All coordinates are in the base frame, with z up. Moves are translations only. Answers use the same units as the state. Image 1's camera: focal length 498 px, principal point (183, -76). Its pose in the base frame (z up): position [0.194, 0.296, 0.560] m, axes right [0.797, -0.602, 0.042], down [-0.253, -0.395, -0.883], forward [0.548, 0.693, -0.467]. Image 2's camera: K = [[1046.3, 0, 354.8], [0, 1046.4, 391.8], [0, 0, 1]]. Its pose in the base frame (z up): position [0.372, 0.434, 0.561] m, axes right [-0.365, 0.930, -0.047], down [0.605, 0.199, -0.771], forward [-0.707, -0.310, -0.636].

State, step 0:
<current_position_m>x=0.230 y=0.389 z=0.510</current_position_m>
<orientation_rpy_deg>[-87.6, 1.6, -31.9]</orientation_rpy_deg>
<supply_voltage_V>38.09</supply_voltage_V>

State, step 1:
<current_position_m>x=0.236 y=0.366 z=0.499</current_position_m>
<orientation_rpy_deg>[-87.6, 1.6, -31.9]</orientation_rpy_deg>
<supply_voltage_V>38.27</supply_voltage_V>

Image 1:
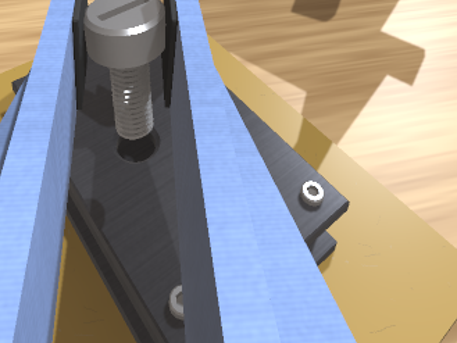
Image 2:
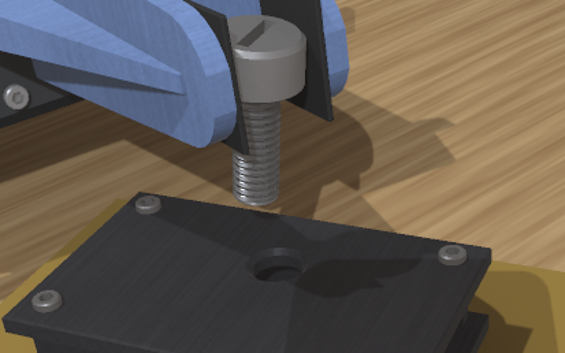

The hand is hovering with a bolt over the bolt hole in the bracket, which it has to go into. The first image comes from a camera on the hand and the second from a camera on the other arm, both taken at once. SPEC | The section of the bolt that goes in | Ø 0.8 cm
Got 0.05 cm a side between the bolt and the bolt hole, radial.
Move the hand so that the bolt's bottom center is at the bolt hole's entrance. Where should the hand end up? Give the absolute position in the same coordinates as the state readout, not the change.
x=0.239 y=0.370 z=0.488
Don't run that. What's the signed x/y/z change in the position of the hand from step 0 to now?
x=0.006 y=-0.023 z=-0.011
